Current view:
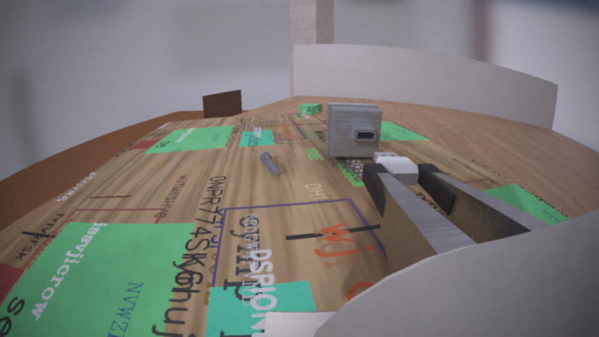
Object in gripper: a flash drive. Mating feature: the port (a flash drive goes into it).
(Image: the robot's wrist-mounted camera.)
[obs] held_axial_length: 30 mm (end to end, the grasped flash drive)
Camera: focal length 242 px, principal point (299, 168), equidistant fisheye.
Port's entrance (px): (365, 135)
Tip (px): (384, 156)
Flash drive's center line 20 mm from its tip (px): (397, 170)
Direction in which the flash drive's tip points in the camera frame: [0.00, -0.38, 0.93]
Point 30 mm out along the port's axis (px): (378, 148)
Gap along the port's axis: 43.3 mm
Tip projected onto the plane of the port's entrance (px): (364, 135)

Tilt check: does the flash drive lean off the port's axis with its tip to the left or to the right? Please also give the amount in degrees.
0°

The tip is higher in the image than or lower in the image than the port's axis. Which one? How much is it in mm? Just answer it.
0.1 mm higher
